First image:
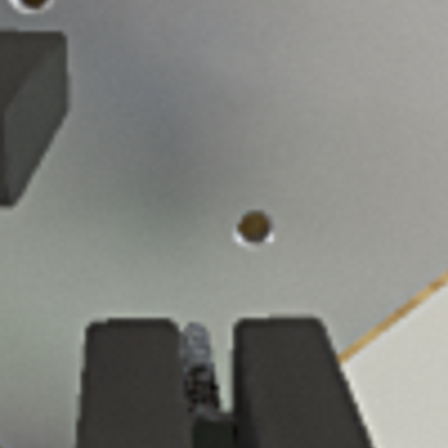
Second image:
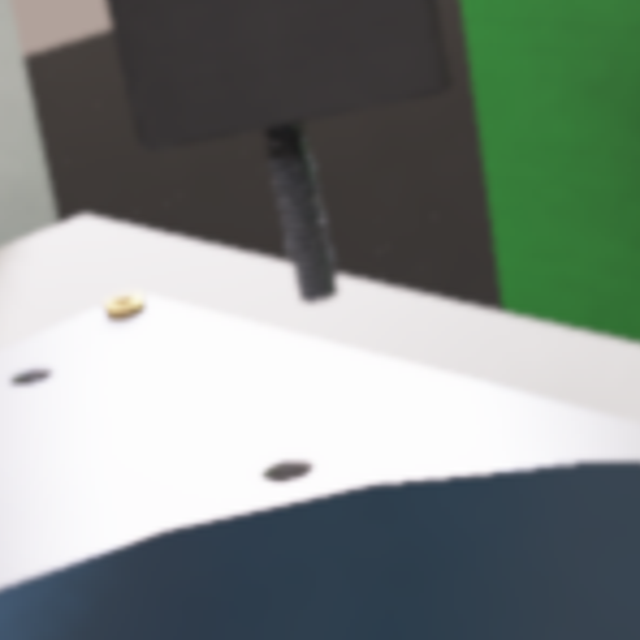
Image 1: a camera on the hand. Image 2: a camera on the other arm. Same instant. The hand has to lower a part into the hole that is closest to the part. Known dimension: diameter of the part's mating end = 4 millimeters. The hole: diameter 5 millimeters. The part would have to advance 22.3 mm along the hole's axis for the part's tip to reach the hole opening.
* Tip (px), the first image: (194, 335)
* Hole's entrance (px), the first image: (254, 229)
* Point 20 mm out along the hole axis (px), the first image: (274, 282)
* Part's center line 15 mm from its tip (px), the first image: (201, 386)
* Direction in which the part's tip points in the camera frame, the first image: [-0.01, -0.46, 0.89]
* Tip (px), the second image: (319, 296)
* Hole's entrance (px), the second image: (287, 470)
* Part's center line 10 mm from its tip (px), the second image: (297, 193)
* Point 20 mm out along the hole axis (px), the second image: (254, 290)
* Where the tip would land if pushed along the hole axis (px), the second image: (355, 509)
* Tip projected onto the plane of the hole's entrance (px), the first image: (183, 270)

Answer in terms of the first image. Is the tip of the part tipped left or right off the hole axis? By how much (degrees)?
1° right

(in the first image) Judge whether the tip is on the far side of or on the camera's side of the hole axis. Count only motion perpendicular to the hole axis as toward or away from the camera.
Far side

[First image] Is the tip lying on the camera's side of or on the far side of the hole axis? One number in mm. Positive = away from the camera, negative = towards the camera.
3.4

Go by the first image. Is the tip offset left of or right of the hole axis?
Left

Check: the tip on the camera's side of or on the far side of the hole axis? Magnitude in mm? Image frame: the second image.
11.0 mm to the camera's side
